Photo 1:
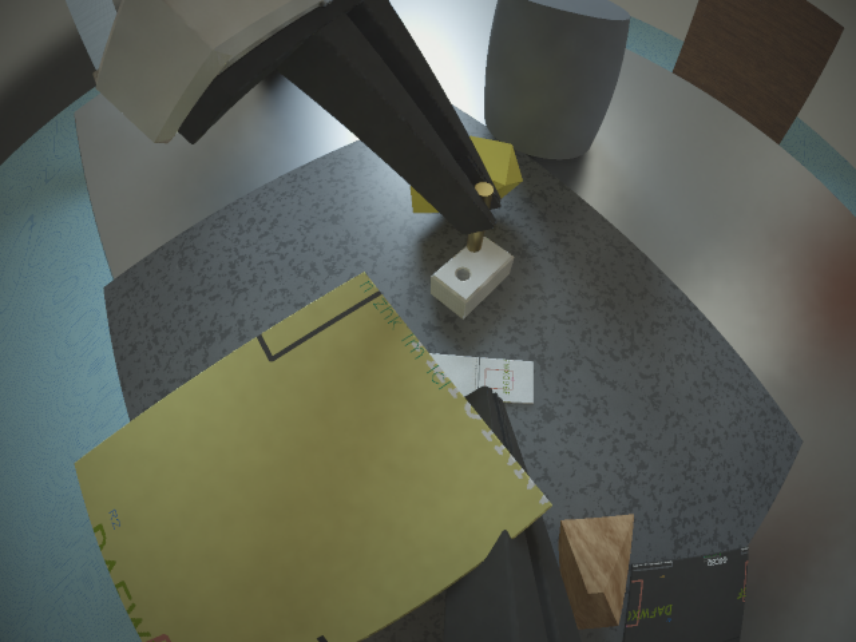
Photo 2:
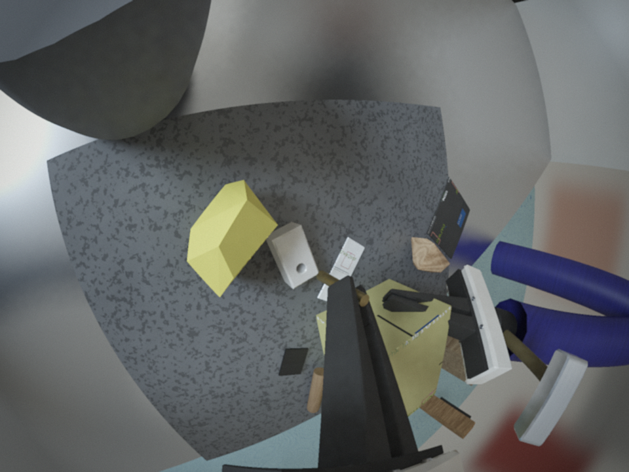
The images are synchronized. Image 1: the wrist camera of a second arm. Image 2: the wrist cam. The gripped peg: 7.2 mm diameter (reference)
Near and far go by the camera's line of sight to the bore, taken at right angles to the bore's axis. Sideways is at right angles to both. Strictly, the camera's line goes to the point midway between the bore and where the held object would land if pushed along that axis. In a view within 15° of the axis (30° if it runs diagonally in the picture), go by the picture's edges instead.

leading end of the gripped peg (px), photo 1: (473,246)
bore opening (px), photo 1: (463,274)
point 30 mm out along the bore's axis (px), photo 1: (468,236)
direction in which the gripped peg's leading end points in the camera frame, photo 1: [0.00, 0.38, 0.93]
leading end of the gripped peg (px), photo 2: (321,275)
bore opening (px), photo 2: (301,268)
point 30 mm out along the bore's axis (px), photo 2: (322,282)
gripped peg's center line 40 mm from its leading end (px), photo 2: (363,300)
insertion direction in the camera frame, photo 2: [-0.48, -0.18, 0.86]
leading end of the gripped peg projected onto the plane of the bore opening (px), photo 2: (304,265)
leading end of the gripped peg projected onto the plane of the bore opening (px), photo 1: (469,275)
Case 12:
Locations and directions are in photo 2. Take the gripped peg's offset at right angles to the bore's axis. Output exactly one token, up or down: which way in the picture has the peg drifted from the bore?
up
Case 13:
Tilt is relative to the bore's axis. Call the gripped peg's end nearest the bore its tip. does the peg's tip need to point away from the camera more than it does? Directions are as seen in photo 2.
yes
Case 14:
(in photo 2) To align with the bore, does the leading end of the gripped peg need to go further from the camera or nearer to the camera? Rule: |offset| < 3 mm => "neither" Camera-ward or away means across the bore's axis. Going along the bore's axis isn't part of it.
neither
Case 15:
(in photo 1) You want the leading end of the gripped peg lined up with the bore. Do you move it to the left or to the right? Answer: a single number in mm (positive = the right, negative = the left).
-3.2
